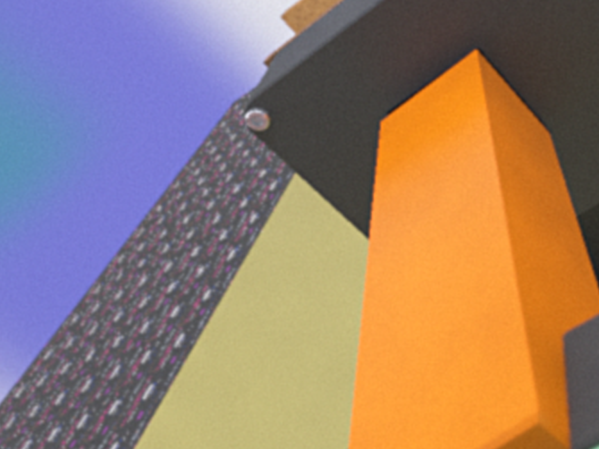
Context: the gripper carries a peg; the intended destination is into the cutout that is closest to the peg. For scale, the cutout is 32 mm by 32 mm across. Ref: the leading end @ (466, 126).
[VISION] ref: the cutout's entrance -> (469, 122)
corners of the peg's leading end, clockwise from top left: (385, 120), (475, 52), (544, 131), (458, 193)
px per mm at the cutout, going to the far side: 3.2
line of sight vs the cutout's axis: 30 degrees
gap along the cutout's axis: 5 mm
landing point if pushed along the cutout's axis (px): (467, 116)
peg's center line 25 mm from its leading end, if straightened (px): (461, 180)
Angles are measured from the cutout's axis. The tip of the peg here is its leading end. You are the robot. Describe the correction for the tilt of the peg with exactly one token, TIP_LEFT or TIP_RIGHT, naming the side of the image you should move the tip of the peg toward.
TIP_RIGHT
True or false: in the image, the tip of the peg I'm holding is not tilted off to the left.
False
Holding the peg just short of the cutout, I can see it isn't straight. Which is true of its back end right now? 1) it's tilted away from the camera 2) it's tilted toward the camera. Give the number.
2
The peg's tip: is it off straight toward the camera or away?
Away, by 3°.
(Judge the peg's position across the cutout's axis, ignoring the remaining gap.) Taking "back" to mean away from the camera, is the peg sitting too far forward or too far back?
too far forward
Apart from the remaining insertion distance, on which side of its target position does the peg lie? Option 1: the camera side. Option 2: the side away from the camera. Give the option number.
1
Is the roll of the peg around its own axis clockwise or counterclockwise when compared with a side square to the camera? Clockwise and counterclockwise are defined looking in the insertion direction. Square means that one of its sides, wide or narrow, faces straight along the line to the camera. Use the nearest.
counterclockwise
